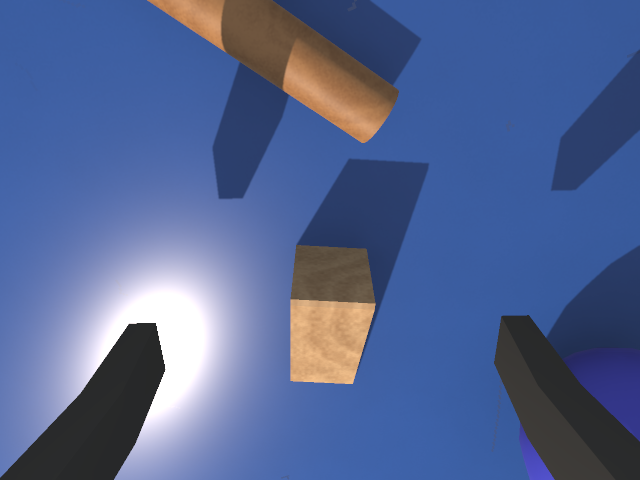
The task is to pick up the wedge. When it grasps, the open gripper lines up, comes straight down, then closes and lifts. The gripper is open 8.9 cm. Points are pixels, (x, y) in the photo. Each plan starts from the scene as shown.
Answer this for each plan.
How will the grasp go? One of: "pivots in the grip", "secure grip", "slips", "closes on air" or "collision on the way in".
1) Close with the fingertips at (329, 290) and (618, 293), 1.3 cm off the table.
collision on the way in
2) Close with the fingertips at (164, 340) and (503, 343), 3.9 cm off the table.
closes on air
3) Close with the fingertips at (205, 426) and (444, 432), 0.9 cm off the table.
closes on air
